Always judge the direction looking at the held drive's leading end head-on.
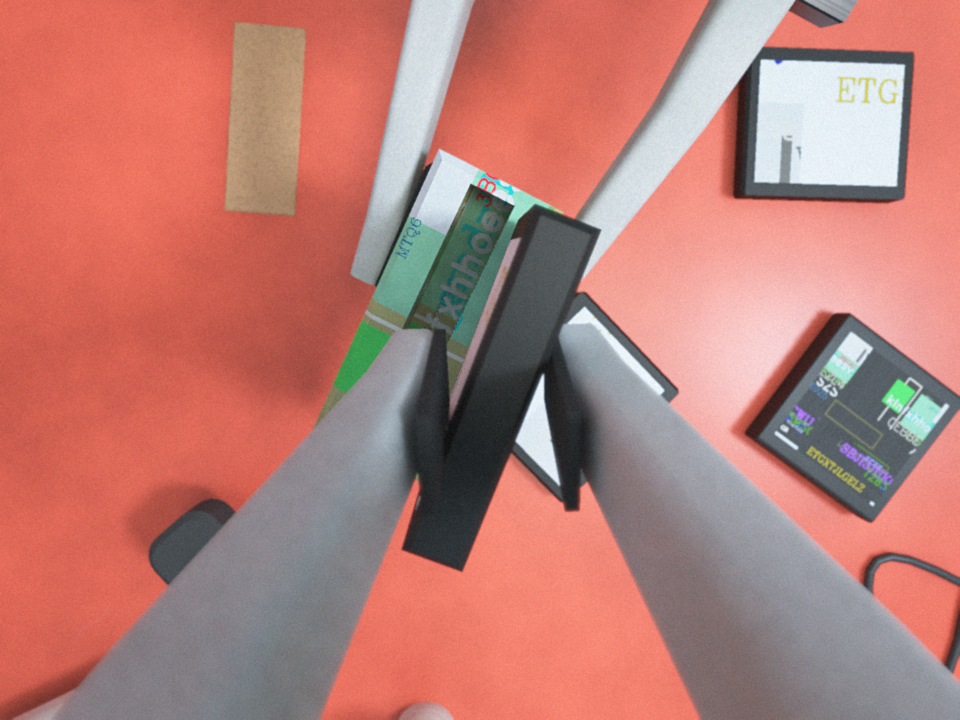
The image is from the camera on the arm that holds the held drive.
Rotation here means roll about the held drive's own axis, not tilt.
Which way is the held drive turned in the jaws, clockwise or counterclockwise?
Counterclockwise
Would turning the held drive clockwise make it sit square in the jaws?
Yes
